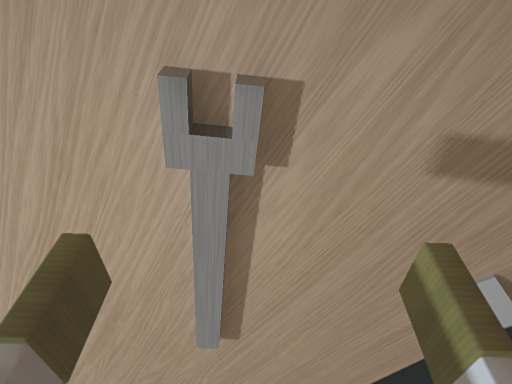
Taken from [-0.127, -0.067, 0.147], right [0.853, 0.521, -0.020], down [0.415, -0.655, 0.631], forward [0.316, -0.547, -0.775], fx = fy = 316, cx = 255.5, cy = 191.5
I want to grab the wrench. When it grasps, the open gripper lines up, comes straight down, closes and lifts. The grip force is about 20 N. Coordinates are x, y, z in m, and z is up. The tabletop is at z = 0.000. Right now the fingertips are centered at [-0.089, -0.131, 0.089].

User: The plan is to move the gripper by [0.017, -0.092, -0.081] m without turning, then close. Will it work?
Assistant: Yes

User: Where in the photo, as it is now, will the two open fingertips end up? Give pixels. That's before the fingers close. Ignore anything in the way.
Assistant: [141, 245] and [274, 249]

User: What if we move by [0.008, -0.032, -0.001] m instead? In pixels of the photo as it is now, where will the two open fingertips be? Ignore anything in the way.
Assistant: [104, 313] and [354, 320]
